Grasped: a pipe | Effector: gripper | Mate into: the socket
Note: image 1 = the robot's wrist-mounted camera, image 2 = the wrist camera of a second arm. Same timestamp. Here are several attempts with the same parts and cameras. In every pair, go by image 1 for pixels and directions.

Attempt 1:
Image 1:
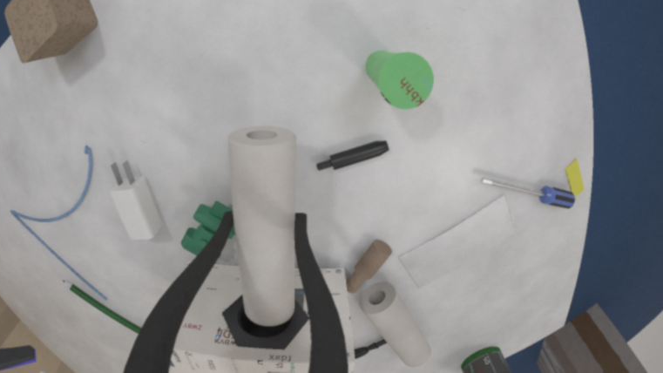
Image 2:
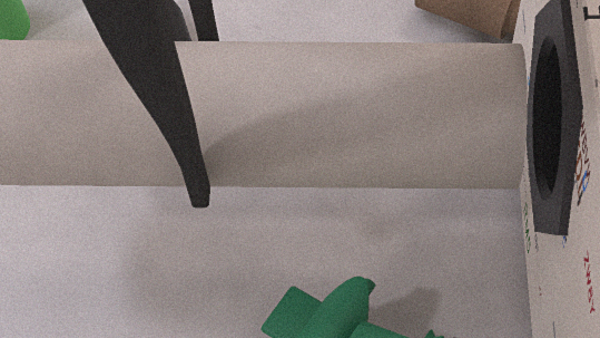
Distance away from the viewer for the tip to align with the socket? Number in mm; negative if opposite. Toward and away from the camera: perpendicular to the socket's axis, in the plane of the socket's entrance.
-3.2
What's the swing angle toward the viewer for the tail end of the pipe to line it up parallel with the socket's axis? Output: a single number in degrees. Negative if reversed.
+1
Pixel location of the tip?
(269, 307)
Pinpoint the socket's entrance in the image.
(264, 316)
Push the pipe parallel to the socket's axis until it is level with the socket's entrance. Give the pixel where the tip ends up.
(269, 312)

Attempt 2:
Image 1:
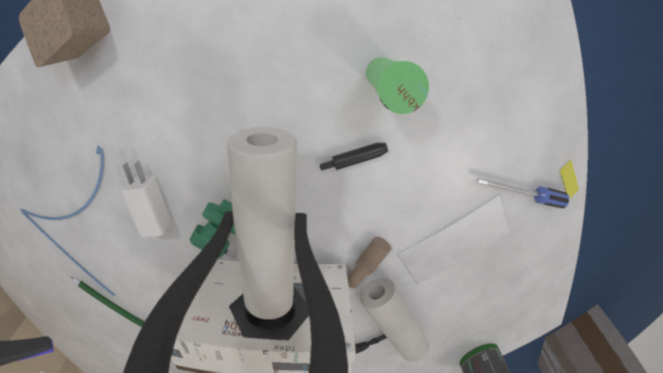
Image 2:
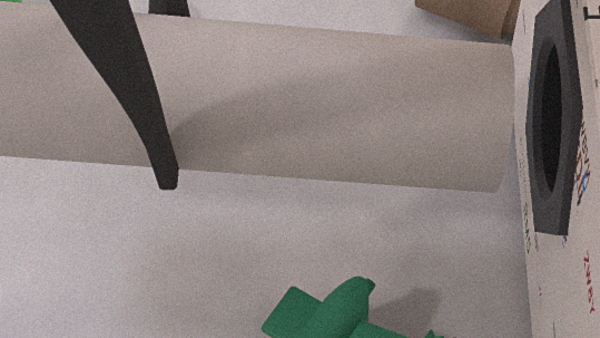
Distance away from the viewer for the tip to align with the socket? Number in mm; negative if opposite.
0.0
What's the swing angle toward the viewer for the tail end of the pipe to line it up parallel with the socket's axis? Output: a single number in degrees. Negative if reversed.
-5
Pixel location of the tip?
(268, 299)
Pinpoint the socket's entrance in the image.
(269, 308)
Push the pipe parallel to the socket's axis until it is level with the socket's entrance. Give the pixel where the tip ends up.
(269, 308)

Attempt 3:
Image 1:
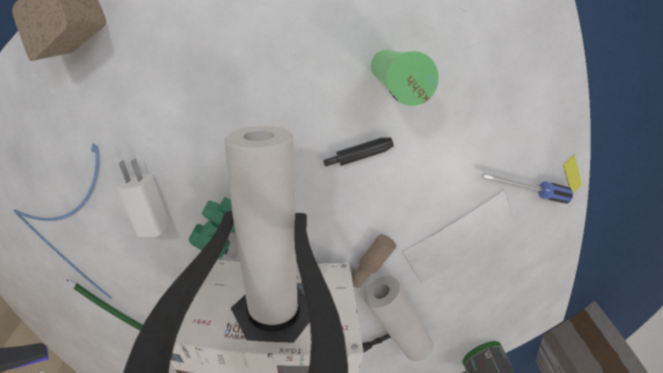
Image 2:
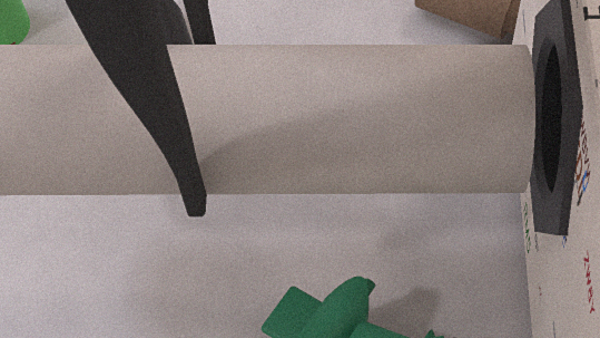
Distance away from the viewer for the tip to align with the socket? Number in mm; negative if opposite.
0.0
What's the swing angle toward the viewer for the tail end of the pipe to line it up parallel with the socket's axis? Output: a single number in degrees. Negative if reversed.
0
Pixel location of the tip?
(272, 305)
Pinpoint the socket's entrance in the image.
(273, 310)
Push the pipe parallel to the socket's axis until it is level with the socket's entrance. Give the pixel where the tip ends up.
(273, 310)

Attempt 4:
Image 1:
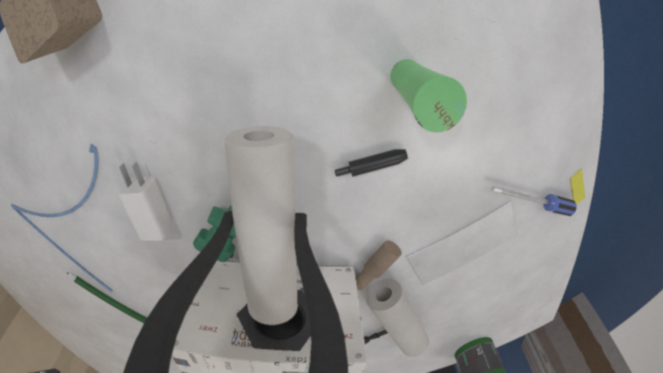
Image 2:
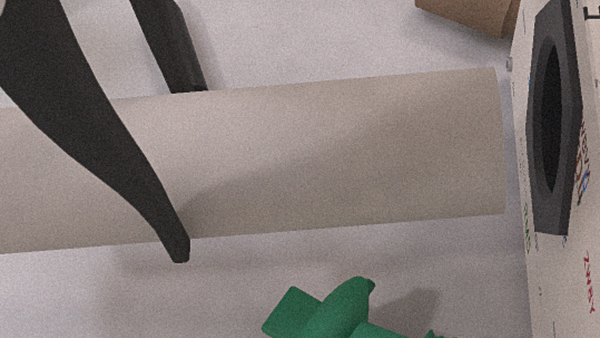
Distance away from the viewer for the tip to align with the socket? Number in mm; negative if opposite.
-3.1
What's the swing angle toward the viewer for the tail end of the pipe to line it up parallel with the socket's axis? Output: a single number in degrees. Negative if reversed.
+5
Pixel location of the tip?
(272, 305)
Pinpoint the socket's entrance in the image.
(279, 317)
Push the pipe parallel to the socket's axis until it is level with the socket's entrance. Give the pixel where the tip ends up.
(273, 314)
